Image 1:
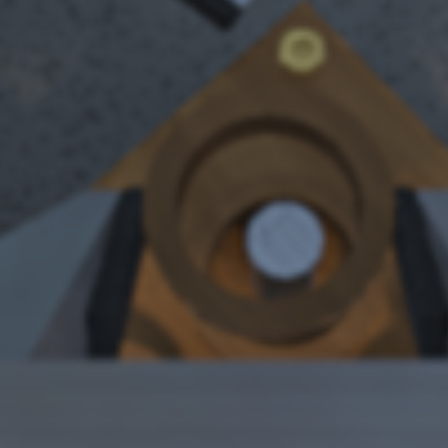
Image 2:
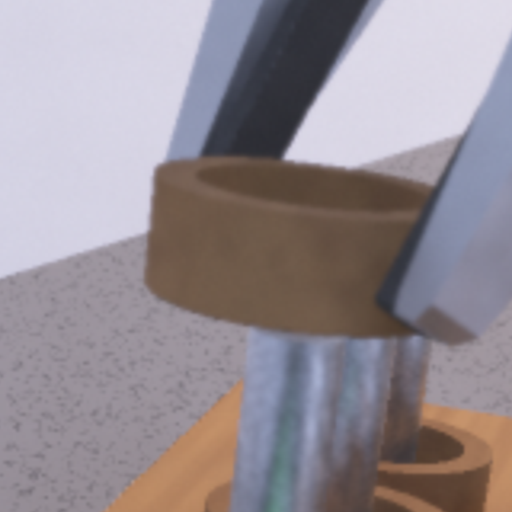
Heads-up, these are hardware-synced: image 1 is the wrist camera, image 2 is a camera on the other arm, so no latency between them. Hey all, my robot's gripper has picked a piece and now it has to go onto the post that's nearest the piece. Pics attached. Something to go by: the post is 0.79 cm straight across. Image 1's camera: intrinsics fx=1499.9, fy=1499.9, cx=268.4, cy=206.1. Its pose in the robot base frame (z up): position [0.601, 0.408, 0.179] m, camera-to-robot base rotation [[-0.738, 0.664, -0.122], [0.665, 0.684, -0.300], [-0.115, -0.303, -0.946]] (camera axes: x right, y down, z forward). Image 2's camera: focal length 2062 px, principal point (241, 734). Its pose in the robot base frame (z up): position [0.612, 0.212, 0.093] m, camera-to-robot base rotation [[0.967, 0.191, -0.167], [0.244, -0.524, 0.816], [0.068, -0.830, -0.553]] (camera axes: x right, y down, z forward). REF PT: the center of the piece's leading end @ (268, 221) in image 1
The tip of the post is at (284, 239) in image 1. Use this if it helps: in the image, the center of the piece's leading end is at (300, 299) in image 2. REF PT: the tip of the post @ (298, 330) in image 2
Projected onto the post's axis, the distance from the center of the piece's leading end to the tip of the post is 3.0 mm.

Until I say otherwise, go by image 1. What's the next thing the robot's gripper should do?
It's lined up and straight, so guide it straight on.
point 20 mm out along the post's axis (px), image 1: (287, 205)
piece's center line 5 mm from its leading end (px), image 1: (268, 212)
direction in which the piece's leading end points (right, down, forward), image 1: [0.00, 0.18, 0.98]
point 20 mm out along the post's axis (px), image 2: (330, 71)
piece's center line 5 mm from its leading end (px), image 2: (308, 235)
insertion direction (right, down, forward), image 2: [-0.11, 0.91, 0.41]
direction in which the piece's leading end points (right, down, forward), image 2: [-0.11, 0.91, 0.40]
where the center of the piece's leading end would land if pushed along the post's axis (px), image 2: (296, 337)
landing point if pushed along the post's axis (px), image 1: (268, 226)
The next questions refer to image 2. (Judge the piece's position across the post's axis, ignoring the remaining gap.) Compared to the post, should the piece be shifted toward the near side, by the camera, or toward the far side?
Toward the far side, 2 mm.
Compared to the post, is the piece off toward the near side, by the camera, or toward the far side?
Toward the near side, 2 mm.
